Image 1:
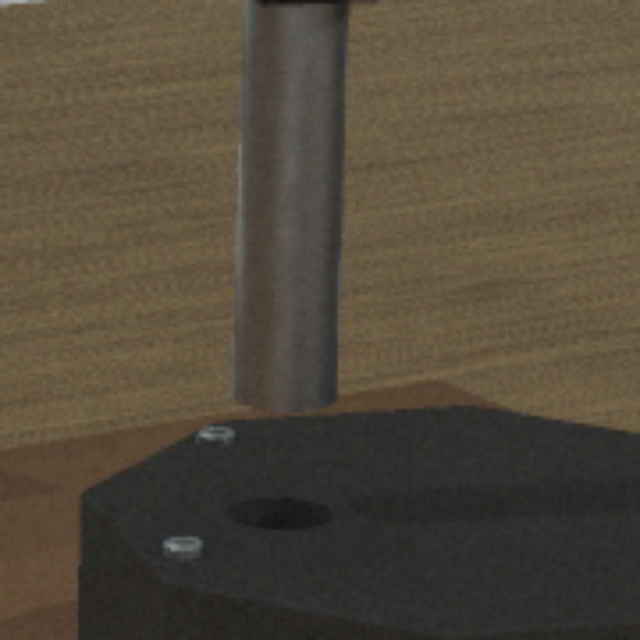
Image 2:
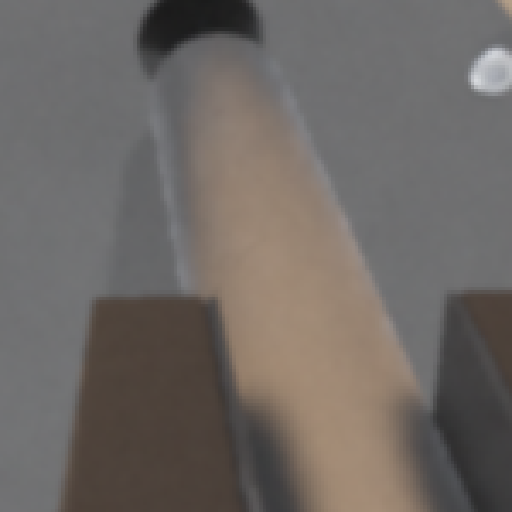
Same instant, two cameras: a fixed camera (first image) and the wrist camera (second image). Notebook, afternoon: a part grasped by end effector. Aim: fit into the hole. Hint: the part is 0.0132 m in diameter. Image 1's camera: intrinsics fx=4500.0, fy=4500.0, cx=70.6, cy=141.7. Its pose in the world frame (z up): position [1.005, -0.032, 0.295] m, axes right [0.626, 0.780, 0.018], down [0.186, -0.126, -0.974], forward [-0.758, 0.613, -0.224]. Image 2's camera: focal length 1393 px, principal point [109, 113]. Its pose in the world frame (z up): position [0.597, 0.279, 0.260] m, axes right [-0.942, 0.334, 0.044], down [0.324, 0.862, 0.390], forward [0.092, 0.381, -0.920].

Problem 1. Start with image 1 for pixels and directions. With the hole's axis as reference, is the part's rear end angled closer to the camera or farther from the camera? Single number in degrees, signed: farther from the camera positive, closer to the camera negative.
0
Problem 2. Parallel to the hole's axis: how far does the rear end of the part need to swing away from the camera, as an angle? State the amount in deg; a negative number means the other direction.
0
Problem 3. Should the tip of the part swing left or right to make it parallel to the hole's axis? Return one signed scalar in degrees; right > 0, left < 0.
0
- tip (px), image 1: [284, 397]
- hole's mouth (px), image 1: [279, 513]
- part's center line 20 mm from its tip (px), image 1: [289, 243]
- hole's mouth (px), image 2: [201, 42]
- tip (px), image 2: [217, 99]
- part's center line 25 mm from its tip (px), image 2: [254, 219]
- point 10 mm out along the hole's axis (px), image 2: [211, 77]
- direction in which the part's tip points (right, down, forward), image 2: [-0.04, -0.39, 0.92]
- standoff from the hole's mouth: 15.3 mm
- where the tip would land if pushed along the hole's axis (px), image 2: [201, 44]
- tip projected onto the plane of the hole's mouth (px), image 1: [281, 513]
